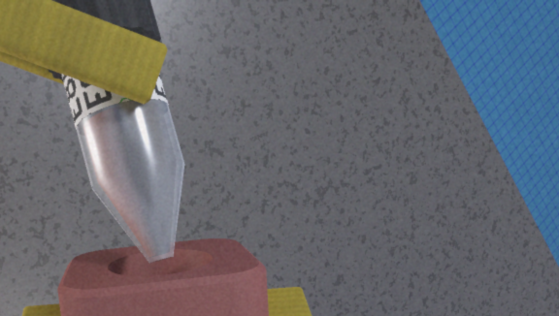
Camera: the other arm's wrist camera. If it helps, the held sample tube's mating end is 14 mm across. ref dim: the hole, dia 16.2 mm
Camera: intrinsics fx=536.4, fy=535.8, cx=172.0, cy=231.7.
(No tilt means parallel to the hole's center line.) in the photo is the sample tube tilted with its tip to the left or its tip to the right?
right
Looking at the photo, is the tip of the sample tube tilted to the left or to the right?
To the right.
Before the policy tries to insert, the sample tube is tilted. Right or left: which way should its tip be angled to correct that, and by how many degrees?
Left, 10 degrees
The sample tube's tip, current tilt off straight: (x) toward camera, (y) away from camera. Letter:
x
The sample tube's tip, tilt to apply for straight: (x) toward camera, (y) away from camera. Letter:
y
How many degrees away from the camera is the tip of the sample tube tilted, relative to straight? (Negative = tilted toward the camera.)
-16°
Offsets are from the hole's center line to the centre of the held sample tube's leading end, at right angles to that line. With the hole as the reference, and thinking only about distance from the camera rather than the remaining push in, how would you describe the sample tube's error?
Closer to the camera than the target
